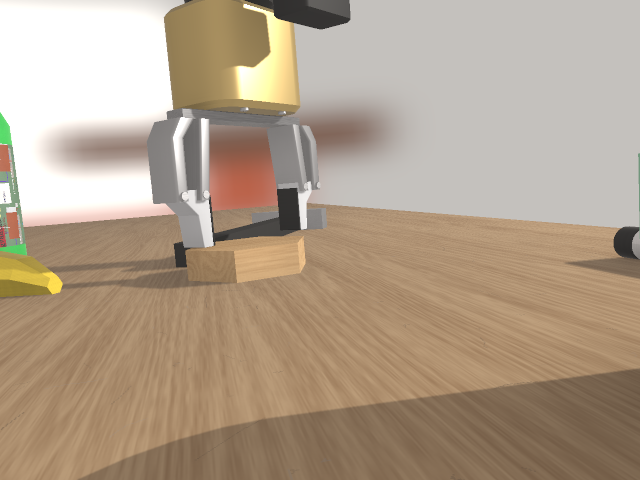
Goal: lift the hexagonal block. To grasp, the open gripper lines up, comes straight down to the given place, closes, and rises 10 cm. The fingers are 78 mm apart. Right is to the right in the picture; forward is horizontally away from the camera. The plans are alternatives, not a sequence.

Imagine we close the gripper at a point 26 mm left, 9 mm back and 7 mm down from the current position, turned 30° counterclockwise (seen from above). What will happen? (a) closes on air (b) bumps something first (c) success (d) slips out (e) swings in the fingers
b

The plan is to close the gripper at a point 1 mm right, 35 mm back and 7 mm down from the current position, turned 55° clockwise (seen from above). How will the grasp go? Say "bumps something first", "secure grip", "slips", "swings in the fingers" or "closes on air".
secure grip

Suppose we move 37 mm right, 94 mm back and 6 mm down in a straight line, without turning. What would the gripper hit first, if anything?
The hexagonal block

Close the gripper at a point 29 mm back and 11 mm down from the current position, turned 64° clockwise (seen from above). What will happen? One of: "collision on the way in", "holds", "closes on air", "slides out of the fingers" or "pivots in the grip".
holds

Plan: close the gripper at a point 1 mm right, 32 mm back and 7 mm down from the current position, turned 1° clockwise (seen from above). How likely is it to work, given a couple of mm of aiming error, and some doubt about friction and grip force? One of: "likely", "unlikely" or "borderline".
likely

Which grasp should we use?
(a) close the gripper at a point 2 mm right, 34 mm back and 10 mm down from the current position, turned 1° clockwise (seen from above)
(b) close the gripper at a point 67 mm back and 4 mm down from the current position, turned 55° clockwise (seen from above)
(a)

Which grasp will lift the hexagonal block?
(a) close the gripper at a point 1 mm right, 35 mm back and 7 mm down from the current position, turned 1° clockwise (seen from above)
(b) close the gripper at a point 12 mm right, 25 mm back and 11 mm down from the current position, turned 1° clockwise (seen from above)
(a)

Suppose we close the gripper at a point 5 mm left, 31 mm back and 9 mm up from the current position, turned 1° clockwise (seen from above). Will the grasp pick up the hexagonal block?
No

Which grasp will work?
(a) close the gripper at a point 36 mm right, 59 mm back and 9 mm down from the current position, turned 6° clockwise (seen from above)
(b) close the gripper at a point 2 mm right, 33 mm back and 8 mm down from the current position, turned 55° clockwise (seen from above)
(b)
